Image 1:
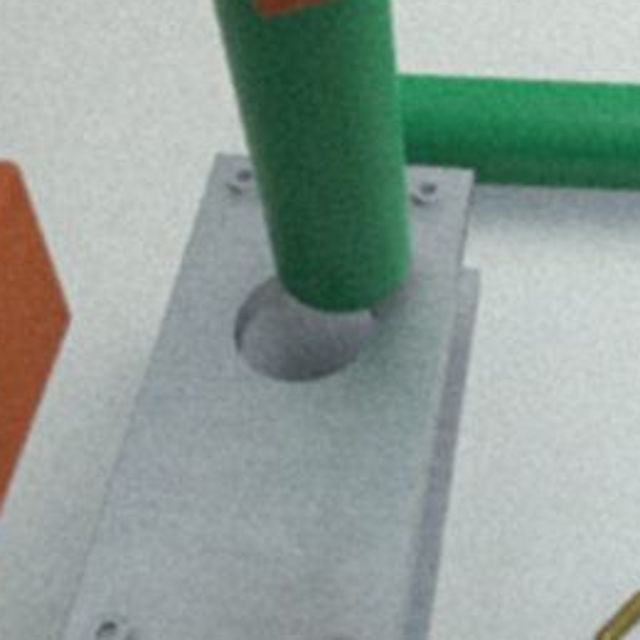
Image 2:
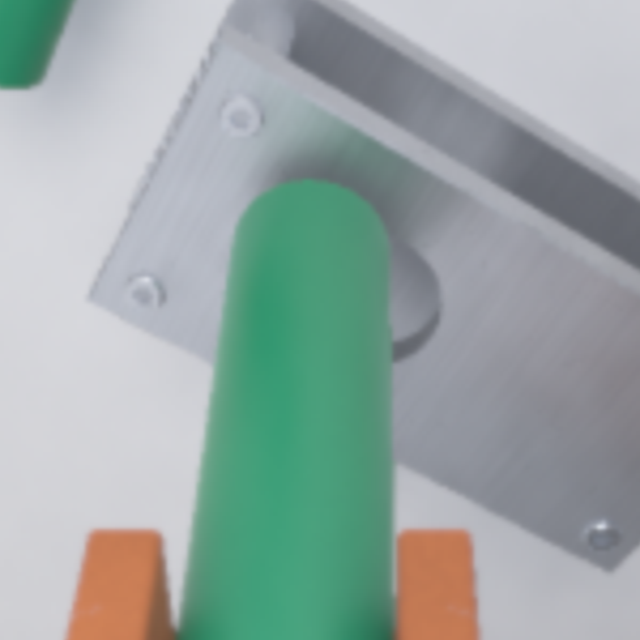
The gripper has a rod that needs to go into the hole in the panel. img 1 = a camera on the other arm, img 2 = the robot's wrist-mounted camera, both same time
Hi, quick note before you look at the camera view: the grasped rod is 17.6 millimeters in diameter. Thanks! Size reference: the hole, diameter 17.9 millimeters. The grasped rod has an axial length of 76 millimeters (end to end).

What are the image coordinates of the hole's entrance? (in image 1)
x=304, y=323

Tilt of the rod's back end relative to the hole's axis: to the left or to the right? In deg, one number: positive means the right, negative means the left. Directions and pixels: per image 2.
5

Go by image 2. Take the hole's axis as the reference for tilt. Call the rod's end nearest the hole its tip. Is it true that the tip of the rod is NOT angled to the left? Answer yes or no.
no

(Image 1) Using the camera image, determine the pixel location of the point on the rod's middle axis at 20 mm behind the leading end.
x=329, y=163

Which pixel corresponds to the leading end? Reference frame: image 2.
x=311, y=253

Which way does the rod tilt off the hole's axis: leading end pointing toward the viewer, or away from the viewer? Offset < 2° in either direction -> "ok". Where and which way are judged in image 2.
ok

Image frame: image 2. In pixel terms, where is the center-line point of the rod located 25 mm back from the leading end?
x=303, y=380

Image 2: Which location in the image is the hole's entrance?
x=365, y=301

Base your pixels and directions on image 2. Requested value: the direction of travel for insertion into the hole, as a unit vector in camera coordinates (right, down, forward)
[0.09, -0.67, 0.74]

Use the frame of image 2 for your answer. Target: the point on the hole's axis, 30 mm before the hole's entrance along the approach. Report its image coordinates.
x=336, y=456

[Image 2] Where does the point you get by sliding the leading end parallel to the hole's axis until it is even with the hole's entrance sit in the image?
x=314, y=239

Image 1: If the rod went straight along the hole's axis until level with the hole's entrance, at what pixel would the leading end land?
x=346, y=270

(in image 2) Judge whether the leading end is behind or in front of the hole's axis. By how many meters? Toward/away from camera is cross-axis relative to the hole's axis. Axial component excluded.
In front, 0.006 m

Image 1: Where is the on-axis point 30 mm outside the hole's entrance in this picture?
x=267, y=169

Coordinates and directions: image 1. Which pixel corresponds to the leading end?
x=343, y=255

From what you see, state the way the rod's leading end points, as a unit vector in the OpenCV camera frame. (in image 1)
[-0.06, 0.56, 0.83]

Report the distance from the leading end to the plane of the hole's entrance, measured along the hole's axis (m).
0.003 m

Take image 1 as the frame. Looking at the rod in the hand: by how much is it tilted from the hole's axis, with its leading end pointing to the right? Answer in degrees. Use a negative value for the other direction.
-1
